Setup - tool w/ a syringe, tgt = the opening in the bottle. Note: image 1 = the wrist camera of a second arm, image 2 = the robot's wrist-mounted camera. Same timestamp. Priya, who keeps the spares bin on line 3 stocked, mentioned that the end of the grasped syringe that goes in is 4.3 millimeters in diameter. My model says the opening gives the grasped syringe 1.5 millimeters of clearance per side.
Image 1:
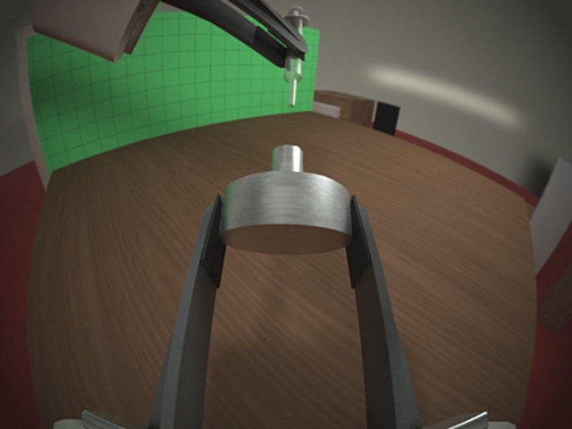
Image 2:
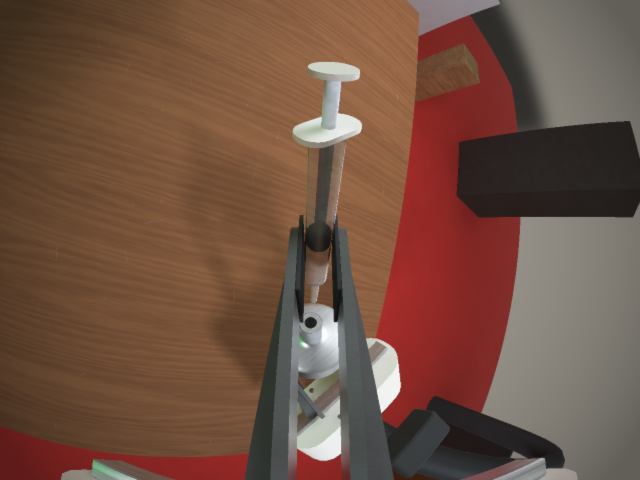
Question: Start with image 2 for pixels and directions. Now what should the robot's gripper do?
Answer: Swing the syringe's rear end 3 deg left, pivoting on its leading end. Move the syringe 2.1 mm left. Then slide it straight in.
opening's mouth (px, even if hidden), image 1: (287, 153)
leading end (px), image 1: (291, 106)
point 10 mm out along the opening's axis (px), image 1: (287, 135)
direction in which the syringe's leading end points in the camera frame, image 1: [-0.05, 0.96, -0.27]
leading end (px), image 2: (313, 299)
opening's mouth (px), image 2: (310, 322)
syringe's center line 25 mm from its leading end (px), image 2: (315, 272)
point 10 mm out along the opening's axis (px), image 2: (310, 315)
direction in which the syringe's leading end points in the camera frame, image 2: [-0.06, 0.64, 0.77]
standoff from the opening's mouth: 27.7 mm
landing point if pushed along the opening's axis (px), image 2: (314, 322)
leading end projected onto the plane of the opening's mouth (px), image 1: (290, 151)
